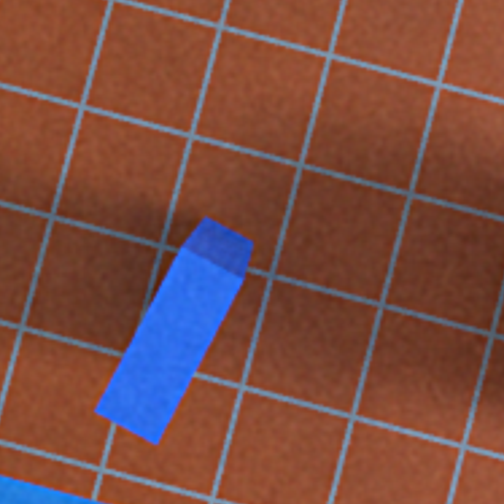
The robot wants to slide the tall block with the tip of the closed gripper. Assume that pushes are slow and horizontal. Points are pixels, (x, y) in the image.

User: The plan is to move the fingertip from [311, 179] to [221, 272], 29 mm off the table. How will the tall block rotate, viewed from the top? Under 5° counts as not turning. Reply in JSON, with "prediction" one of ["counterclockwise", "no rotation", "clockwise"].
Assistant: {"prediction": "no rotation"}
